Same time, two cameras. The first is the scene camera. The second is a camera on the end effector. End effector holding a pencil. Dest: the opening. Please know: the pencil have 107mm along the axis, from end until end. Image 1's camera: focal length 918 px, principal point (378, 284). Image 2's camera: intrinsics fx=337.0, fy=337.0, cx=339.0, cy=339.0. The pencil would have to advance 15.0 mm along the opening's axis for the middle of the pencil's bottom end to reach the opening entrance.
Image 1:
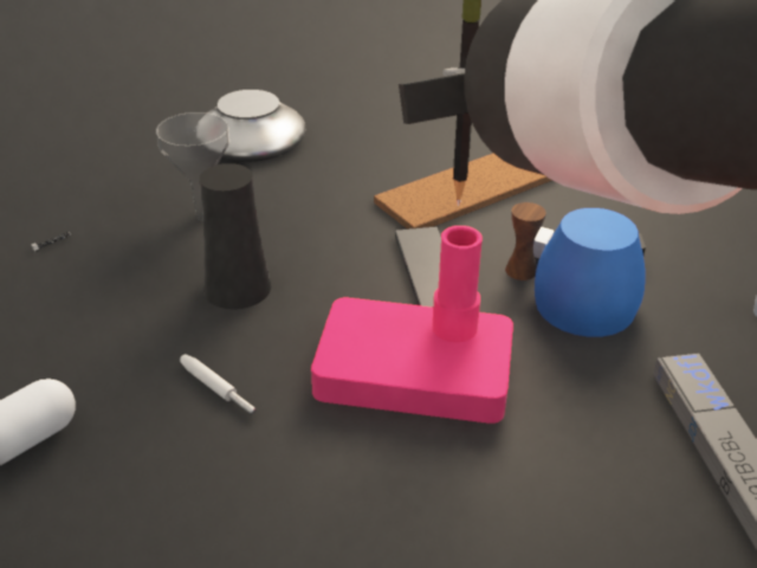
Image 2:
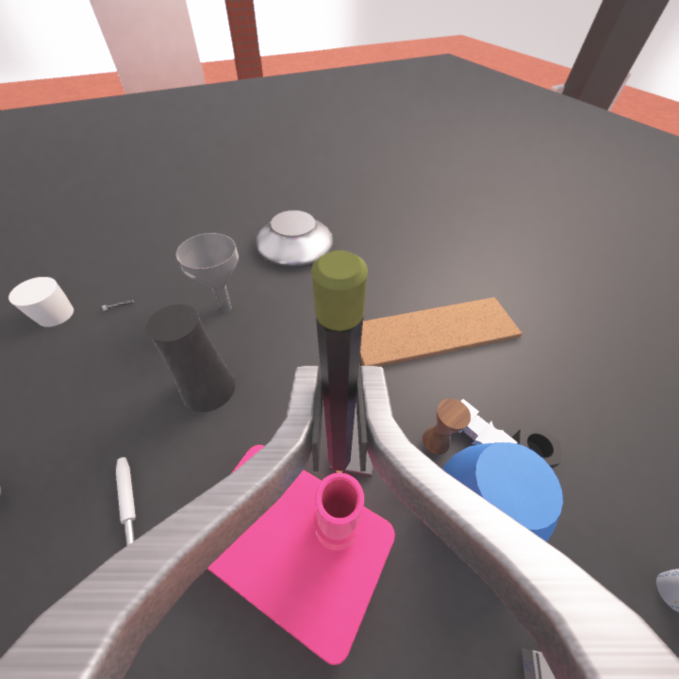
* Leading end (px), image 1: (458, 205)
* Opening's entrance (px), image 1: (461, 236)
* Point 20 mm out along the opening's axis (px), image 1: (464, 202)
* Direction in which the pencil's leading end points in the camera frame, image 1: [0.00, 0.76, 0.64]
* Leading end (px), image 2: (339, 472)
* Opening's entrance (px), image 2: (339, 497)
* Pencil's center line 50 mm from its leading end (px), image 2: (339, 424)
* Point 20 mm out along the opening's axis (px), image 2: (341, 484)
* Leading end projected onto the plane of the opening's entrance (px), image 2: (338, 483)
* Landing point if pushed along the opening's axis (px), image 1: (456, 230)
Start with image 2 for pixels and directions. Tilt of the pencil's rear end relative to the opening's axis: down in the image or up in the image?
Down
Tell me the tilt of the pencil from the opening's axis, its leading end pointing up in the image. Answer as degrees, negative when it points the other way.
3
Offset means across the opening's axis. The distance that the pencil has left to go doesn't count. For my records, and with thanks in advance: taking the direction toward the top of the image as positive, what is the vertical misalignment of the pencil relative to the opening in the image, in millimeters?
+5.5 mm
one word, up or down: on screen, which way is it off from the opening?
up
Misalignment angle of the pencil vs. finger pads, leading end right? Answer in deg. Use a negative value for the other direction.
0
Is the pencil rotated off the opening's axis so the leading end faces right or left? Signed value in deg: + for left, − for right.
-1
